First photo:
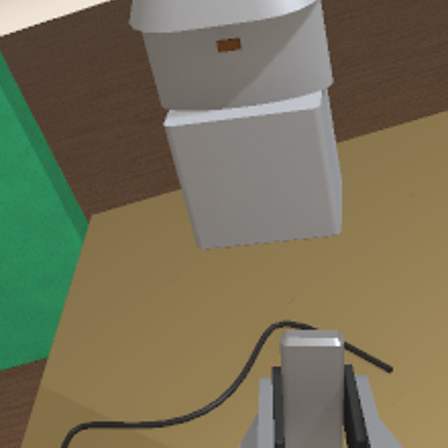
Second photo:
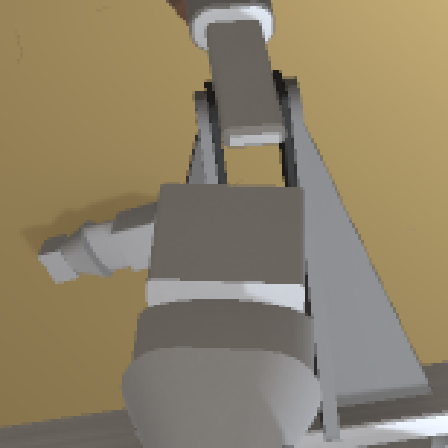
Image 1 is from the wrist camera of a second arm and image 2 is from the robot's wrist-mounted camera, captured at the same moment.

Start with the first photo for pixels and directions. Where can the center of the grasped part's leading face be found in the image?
(272, 215)
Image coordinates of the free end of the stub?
(312, 333)
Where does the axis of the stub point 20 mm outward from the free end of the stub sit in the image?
(310, 231)
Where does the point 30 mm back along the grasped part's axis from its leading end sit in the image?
(233, 35)
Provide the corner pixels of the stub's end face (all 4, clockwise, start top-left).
(286, 329), (338, 330), (338, 337), (285, 337)
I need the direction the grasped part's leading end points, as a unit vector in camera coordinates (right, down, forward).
[0.17, 0.83, 0.53]
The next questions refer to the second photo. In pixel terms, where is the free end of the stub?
(254, 139)
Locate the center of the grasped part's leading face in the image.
(232, 222)
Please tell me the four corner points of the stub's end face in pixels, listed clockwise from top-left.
(229, 136), (280, 132), (280, 142), (229, 146)
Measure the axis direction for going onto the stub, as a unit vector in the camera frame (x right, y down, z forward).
[-0.07, -0.63, 0.77]
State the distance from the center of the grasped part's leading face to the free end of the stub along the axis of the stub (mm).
22.6 mm
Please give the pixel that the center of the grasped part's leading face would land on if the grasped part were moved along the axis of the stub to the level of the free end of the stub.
(219, 140)
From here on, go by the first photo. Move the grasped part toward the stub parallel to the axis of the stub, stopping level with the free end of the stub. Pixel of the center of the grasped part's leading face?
(276, 332)
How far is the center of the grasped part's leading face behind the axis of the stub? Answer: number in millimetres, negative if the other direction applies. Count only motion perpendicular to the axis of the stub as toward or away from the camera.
+0.6
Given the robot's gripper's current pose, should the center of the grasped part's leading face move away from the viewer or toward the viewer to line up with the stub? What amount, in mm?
Toward, 0.6 mm
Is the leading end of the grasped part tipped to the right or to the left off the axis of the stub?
Right
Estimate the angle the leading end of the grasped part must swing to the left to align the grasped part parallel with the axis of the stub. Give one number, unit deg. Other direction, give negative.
+8.4
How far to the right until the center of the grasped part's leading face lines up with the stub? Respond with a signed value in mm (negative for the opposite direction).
+6.0
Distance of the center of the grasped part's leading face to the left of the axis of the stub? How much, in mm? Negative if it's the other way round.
+6.0
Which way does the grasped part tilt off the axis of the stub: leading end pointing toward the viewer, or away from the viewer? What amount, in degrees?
Away, 3.1 deg
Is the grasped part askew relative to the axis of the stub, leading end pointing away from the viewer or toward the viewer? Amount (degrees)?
Away, 3.1 deg
